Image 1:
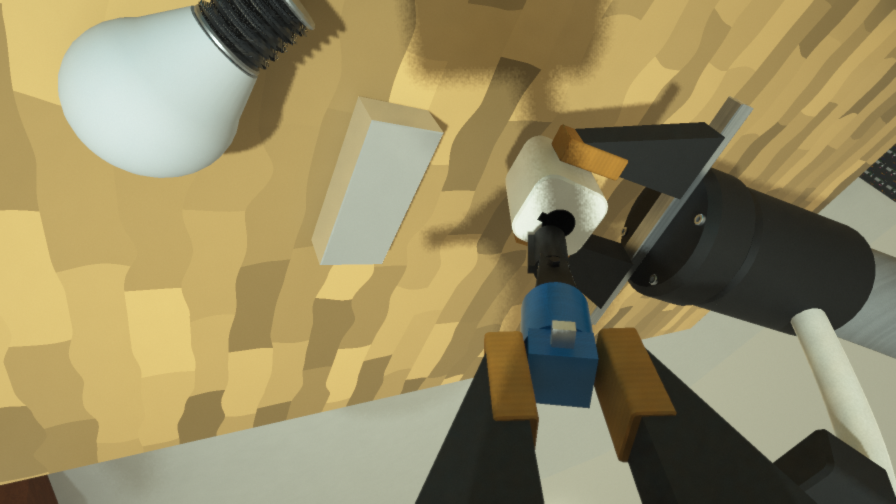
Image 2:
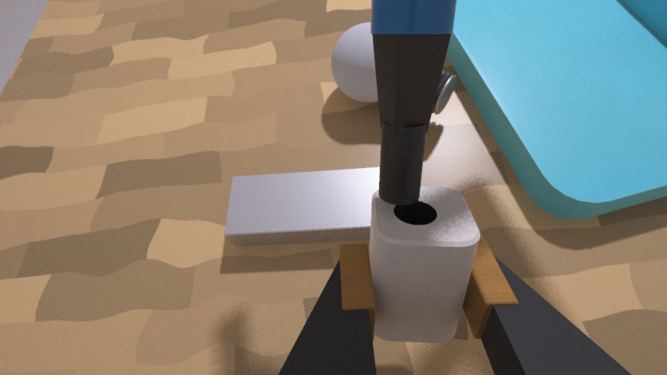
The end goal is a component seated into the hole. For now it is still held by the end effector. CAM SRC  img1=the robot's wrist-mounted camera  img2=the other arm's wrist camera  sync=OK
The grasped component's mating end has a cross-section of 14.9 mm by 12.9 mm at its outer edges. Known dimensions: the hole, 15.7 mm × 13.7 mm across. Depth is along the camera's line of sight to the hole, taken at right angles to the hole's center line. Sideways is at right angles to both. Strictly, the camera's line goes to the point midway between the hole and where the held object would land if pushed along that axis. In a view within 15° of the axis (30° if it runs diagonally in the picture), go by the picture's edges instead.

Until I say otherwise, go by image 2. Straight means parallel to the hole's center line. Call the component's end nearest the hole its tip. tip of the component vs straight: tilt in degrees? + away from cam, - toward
-7°
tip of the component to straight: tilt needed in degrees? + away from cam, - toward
+7°
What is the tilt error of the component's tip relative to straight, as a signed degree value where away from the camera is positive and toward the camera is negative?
-7°
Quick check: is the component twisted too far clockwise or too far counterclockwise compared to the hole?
counterclockwise
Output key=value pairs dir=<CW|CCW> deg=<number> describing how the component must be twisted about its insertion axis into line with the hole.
dir=CW deg=27
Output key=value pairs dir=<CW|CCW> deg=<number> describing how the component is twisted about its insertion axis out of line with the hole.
dir=CCW deg=27
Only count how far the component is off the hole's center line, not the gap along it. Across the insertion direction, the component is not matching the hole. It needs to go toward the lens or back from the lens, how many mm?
Toward the lens, 1 mm.
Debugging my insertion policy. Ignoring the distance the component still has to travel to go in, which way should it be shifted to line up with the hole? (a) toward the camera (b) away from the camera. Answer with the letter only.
a
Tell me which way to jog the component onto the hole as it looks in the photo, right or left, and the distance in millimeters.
Right, 6 millimeters
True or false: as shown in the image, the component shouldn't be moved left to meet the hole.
True
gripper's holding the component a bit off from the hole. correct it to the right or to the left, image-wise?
to the right
